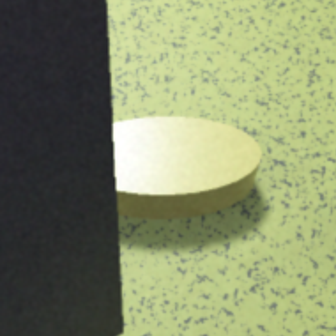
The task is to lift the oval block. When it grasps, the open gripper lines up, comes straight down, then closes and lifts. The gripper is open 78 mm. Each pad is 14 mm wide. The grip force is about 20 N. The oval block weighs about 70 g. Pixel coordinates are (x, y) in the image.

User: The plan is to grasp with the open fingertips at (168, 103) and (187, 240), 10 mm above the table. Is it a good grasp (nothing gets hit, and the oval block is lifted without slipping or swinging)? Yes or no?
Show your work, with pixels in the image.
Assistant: Way in: clear.
The fingers overlap it by 15 mm from their tips.
Width at the pads: 42 mm
Once gripped, the pads press on it head-on.
Weight: about 70 g
Center of mass: (164, 168), 6 mm horizontally from the middle of where it's gripped
The pads can hold that.
Answer: Yes
